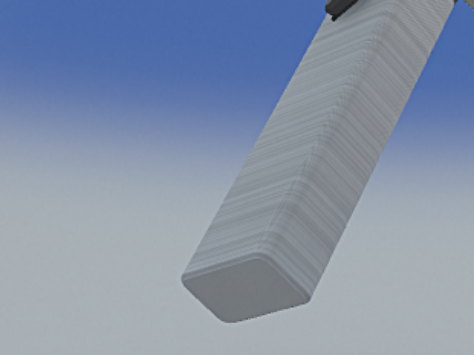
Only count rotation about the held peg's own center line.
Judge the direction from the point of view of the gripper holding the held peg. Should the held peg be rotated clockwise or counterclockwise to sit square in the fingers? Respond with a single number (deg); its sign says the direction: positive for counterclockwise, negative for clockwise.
-7
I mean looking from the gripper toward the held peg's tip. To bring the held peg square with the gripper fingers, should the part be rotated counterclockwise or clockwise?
Clockwise
